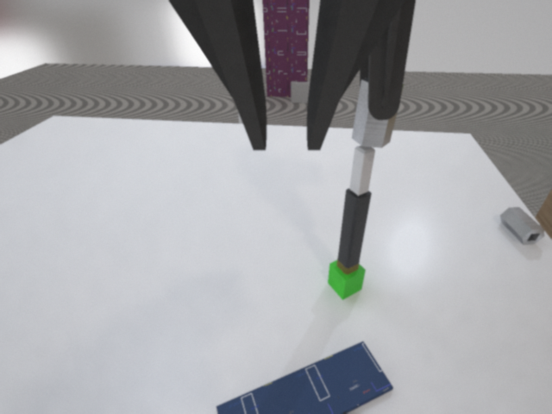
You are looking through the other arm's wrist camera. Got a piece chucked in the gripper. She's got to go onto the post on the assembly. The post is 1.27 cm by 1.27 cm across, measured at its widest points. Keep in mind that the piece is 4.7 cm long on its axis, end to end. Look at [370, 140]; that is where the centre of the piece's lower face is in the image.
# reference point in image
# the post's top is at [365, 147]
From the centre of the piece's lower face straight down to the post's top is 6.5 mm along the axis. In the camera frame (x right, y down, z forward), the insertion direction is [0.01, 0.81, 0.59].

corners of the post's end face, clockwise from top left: [356, 146], [365, 143], [374, 148], [364, 151]
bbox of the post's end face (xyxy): [356, 143, 374, 151]
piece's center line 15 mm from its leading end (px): [374, 122]
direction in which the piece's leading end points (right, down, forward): [-0.05, 0.83, 0.55]
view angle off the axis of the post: 63°
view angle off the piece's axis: 68°
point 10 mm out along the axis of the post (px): [366, 136]
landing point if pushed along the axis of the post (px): [369, 147]
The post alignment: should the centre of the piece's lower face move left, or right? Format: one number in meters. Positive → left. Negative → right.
+0.0034
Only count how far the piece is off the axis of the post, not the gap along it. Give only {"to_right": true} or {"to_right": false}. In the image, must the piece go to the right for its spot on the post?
{"to_right": false}
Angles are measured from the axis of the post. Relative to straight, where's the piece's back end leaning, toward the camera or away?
It's leaning away from the camera.
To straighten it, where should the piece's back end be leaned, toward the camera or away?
It should be leaned toward the camera.
